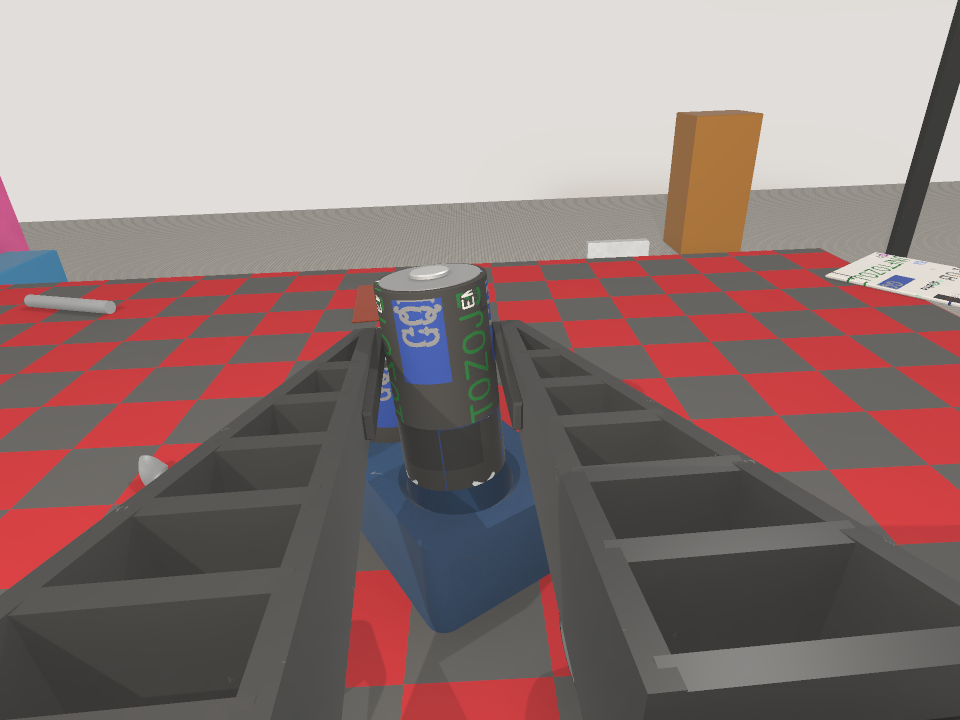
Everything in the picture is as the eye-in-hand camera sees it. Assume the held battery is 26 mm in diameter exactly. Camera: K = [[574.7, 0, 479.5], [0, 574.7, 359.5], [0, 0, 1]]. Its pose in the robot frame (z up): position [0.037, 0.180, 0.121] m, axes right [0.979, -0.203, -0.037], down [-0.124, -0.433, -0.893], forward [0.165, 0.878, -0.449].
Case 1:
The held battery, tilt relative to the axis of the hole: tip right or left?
Right
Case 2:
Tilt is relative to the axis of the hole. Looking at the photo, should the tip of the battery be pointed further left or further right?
It should be pointed further left.
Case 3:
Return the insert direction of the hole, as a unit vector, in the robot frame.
[0.00, 0.00, -1.00]
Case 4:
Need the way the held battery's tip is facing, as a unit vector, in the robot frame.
[0.05, -0.09, -0.99]
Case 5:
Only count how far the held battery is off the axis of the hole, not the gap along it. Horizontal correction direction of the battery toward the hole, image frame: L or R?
R
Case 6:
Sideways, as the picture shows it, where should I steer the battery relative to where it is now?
Further right
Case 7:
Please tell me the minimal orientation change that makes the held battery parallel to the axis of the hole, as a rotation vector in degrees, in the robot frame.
[5, 3, 0]
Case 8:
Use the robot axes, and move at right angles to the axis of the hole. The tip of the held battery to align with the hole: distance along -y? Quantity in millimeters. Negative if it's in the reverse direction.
0.2
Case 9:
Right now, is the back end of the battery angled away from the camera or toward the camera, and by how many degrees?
Away from the camera, 5 degrees
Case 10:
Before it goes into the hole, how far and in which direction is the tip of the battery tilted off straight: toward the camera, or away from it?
5° toward the camera
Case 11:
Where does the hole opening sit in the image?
x=459, y=472
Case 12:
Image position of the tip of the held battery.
x=455, y=462
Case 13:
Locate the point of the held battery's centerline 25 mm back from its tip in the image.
x=443, y=375
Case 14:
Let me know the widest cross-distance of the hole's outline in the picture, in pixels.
107
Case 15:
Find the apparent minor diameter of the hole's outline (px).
66
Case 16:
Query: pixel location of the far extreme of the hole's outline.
x=457, y=441
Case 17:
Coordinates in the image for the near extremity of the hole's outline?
x=461, y=508
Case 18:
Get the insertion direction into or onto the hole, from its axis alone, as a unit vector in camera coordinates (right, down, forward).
[0.04, 0.89, 0.45]
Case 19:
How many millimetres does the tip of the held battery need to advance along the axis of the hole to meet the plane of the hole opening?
3.2 mm
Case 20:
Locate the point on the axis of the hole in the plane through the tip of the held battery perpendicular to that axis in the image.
x=458, y=462
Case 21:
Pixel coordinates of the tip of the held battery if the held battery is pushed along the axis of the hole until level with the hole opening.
x=456, y=472
